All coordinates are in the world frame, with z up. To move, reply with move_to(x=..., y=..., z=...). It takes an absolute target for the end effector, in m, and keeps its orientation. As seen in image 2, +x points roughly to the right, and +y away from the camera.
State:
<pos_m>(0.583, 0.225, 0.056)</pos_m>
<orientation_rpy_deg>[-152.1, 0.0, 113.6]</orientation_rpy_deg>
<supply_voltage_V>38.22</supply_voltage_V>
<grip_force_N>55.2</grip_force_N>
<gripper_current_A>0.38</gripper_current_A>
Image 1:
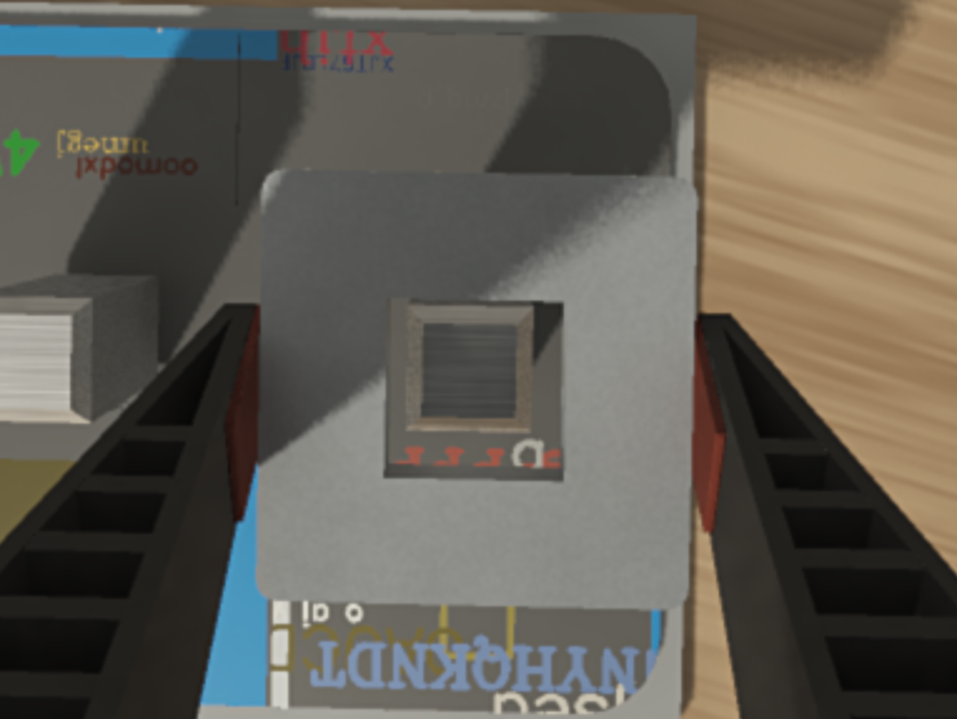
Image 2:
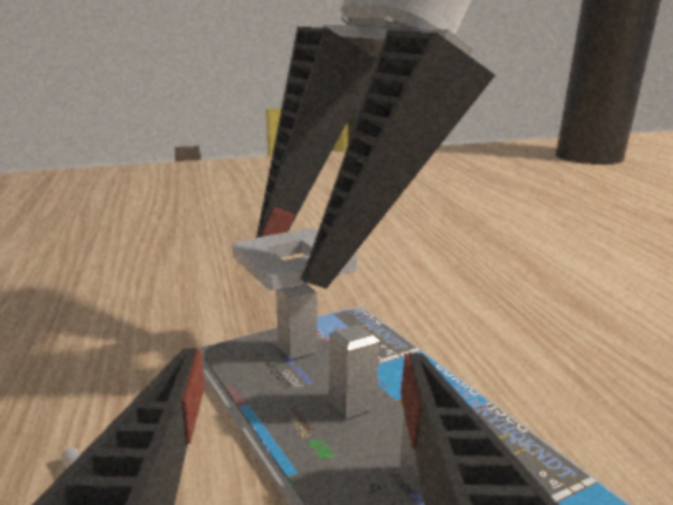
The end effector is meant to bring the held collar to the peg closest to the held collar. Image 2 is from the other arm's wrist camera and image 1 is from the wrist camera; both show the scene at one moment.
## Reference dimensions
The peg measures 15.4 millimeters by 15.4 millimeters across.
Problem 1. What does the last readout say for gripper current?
0.38 A
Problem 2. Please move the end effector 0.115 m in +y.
move_to(x=0.583, y=0.340, z=0.056)
